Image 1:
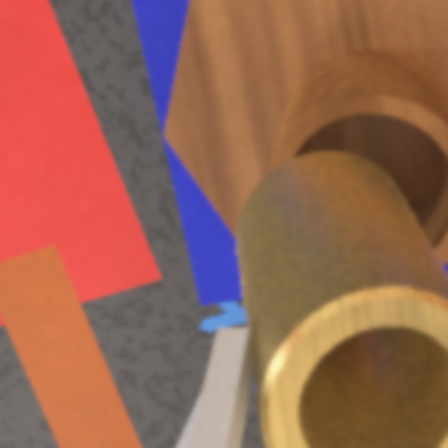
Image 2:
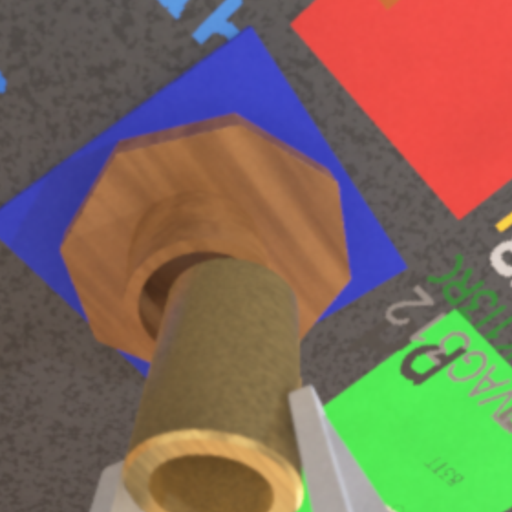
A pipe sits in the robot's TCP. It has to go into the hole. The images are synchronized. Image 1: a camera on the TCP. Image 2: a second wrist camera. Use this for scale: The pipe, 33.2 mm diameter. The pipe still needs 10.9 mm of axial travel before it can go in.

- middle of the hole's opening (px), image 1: [371, 194]
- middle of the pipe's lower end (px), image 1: [323, 233]
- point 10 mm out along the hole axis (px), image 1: [370, 219]
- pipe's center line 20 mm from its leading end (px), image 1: [343, 291]
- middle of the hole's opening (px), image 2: [202, 306]
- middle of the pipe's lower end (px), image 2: [232, 310]
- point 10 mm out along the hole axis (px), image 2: [204, 329]
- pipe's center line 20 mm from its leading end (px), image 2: [225, 372]
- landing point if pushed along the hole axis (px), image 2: [227, 285]
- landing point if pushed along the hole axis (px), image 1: [327, 206]

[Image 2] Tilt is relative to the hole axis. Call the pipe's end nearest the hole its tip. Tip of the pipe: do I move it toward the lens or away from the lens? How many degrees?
Away from the lens, 5°

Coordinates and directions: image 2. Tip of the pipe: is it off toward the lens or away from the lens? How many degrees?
Toward the lens, 5°

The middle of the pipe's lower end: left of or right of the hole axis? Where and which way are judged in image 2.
right

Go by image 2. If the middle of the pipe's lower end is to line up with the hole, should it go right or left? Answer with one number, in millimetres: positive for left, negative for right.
7.7

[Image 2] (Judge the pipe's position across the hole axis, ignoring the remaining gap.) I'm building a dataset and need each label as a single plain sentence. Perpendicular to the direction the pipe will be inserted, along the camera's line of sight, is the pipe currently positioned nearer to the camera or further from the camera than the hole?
It is positioned nearer to the camera.

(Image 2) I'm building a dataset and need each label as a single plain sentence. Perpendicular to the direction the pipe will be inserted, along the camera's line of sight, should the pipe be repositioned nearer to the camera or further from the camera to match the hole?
It should be repositioned further from the camera.

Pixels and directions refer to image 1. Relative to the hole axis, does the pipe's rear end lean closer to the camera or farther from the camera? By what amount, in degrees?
2° closer

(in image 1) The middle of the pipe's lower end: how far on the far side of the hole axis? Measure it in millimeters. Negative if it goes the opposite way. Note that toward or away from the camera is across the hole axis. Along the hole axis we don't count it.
3.2

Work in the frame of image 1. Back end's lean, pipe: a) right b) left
a

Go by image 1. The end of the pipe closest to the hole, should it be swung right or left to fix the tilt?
It should be swung right.
